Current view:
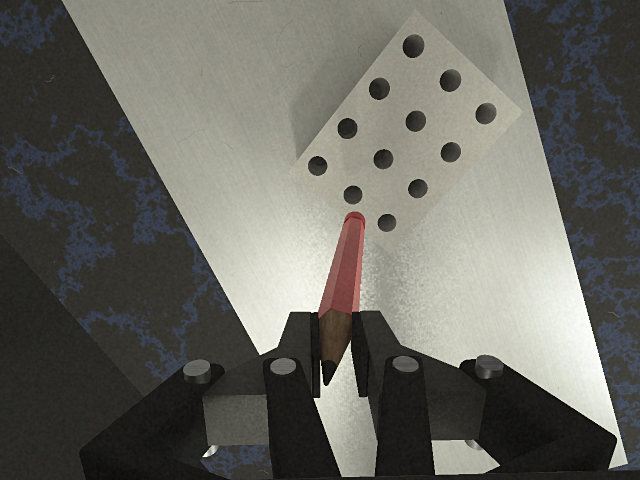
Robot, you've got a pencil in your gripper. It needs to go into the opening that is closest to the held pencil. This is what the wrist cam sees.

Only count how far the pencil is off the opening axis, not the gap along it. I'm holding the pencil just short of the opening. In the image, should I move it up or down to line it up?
up
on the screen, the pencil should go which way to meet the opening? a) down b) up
b
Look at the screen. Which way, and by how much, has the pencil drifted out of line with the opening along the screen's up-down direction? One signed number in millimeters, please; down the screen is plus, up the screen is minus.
+6.5 mm
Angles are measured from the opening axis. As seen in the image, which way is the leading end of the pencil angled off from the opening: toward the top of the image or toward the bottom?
bottom
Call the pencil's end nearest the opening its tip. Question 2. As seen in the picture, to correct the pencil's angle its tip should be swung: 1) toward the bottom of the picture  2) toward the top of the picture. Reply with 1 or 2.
2
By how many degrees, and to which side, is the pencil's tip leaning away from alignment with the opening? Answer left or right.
5 degrees, right
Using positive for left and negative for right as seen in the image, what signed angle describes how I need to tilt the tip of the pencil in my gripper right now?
5°
